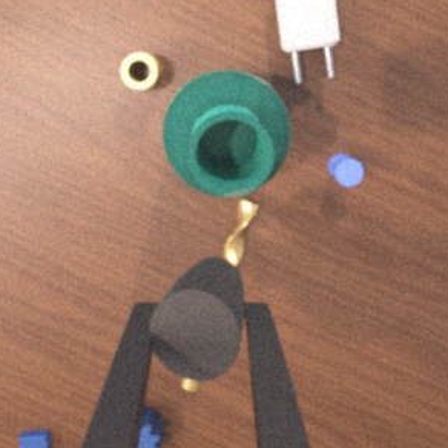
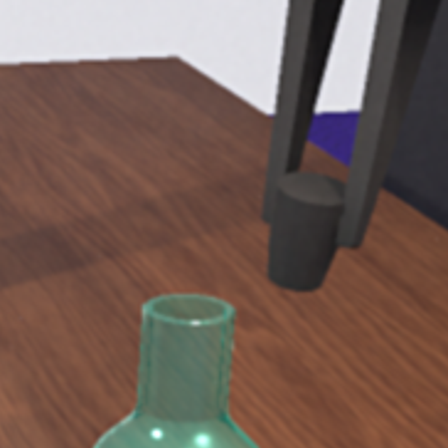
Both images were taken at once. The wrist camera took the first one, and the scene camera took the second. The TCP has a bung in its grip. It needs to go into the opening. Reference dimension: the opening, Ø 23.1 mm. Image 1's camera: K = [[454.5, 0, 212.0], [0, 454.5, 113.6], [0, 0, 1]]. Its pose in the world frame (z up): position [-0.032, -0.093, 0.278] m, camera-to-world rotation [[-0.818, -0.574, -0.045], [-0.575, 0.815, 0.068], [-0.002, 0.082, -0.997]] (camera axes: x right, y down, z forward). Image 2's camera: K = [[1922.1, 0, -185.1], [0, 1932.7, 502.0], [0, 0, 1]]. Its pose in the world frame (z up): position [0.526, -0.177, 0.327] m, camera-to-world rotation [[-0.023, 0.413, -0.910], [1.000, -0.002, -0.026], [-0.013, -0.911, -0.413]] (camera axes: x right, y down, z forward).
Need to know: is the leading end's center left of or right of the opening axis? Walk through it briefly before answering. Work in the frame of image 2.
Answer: Leading end at (294, 279), opening at (188, 308)
Gap along the axis ≈ 2.8 mm
Pushed straight in, it lands at (294, 287)
Its miss has a component of 103.0 px right
Scale that way ≈ 3.21 px/mm
Offset = 103.0 / 3.21 = 32.1 mm
Answer: right
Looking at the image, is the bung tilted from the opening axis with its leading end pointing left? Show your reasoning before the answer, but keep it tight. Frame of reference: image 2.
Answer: Leading end at (294, 279)
30 mm back along its center line: (314, 193)
If it were straight, that would be at (303, 187)
The difference has a component of 11.5 px right
At about 3.27 px/mm, that's 11.5 / 3.27 = 3.5 mm
Its rear end leans asin(3.5 / 30) = 7° that way, so its leading end points left
Answer: yes
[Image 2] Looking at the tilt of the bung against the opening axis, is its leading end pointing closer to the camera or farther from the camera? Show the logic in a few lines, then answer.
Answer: If it were straight, the bung would be seen about 73° from end-on
It's seen about 65° from end-on
Its rear end leans 73 - 65 = 8° closer to the camera, so its leading end points farther from the camera
Answer: farther
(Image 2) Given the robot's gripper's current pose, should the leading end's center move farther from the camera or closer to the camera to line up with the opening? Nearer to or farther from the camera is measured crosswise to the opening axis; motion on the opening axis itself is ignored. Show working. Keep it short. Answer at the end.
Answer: Leading end at (294, 279), opening at (188, 308)
Gap along the axis ≈ 2.8 mm
Pushed straight in, it lands at (294, 287)
Its miss has a component of 26.6 px farther from the camera
Scale that way ≈ 0.99 px/mm
Offset = 26.6 / 0.99 = 26.9 mm
Answer: closer
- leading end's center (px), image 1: (216, 283)
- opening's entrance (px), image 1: (231, 155)
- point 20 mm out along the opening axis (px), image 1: (233, 167)
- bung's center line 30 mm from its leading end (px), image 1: (195, 332)
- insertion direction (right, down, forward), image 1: [0.00, -0.08, 1.00]
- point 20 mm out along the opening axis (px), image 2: (193, 246)
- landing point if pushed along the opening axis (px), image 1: (216, 279)
